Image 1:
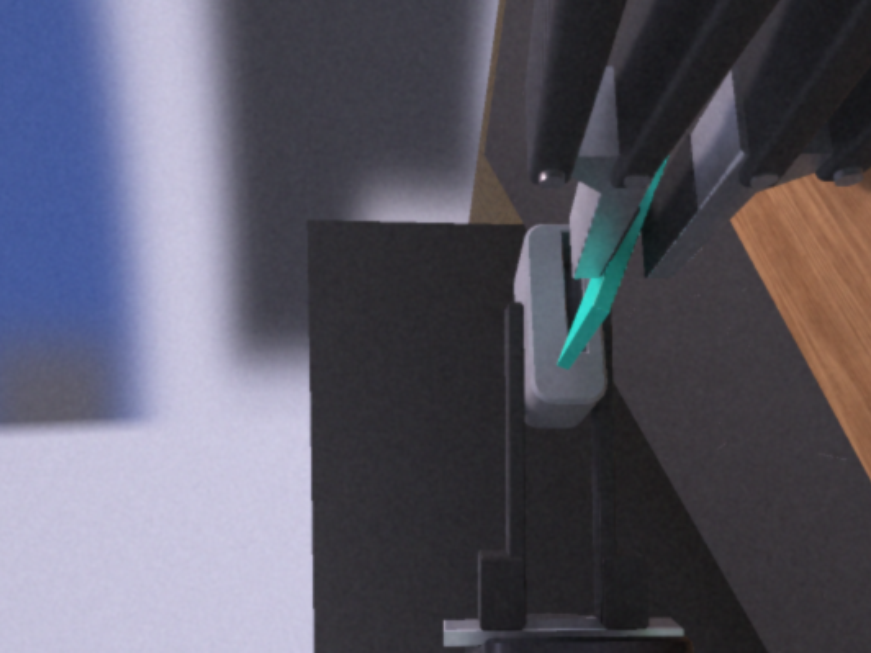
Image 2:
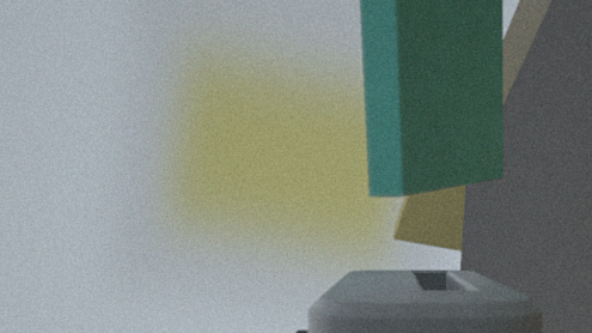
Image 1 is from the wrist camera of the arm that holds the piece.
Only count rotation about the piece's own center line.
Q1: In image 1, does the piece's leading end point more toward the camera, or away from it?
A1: Away
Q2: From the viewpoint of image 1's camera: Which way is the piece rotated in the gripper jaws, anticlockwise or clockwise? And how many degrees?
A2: 23 degrees clockwise
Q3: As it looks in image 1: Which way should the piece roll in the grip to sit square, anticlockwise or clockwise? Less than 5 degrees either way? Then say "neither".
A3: Anticlockwise
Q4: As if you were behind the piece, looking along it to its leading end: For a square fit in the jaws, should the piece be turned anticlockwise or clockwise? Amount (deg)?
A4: 23 degrees anticlockwise
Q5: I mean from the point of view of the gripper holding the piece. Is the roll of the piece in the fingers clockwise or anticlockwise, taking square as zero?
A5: Clockwise
